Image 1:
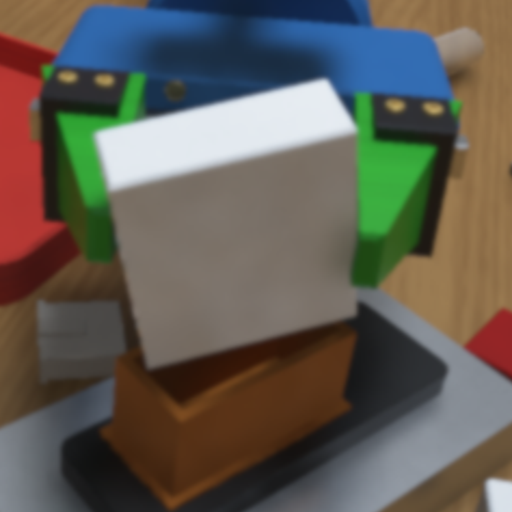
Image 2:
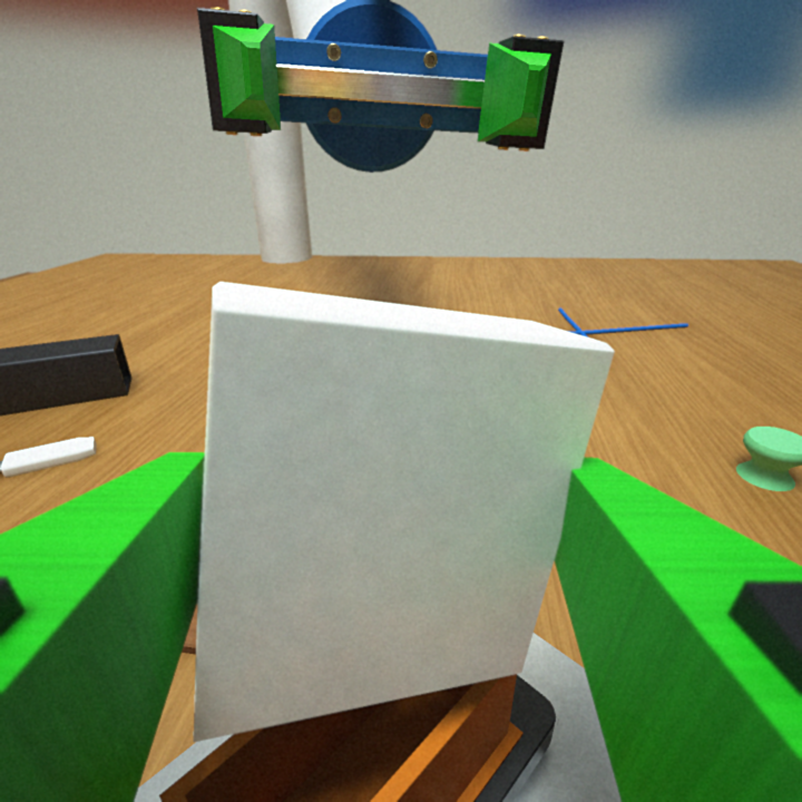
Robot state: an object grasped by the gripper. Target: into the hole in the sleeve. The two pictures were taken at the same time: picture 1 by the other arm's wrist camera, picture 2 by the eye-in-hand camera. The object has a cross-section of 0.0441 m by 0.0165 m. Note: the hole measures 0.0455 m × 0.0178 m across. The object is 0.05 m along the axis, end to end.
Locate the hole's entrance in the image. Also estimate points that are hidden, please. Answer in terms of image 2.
(360, 716)
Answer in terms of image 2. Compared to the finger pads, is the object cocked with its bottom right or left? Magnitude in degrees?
8° left
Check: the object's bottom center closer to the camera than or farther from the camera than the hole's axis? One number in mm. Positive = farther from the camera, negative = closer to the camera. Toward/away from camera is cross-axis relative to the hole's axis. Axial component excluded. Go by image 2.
+2
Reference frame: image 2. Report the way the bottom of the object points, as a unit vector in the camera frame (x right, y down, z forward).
[-0.16, 0.95, 0.28]
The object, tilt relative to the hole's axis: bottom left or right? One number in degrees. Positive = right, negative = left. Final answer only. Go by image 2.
-11
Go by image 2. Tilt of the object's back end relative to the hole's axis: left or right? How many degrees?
11° right
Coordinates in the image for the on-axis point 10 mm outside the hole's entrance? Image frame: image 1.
(245, 308)
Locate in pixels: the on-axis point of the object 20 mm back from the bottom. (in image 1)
(235, 248)
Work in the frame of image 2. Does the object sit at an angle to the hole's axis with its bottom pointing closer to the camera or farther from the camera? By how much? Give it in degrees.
9° closer
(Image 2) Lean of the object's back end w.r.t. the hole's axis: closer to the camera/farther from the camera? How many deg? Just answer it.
9° farther
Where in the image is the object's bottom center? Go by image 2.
(361, 657)
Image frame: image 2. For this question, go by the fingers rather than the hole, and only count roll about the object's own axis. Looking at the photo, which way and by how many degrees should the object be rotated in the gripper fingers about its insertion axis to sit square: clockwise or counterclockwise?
clockwise, 19°
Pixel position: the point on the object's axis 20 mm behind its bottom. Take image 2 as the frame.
(381, 536)
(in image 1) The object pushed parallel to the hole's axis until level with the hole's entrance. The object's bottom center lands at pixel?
(237, 351)
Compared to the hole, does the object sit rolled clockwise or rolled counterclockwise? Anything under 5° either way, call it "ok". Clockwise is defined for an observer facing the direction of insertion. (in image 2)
clockwise
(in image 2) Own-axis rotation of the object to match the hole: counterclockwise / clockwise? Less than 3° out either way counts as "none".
counterclockwise
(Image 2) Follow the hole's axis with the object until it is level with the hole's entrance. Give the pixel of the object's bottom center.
(364, 699)
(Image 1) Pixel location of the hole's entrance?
(240, 344)
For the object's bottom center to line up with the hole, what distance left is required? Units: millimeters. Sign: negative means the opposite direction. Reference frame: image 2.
+1
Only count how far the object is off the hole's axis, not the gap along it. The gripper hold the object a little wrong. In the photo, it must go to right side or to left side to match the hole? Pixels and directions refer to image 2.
Left side
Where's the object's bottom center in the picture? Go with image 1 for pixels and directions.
(242, 315)
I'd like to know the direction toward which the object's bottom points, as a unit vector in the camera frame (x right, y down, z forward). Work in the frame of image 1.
[0.10, 0.72, 0.68]
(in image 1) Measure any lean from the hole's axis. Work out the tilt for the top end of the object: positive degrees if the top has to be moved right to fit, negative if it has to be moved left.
+10°
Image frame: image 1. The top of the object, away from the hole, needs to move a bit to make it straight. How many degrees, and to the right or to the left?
10° to the right
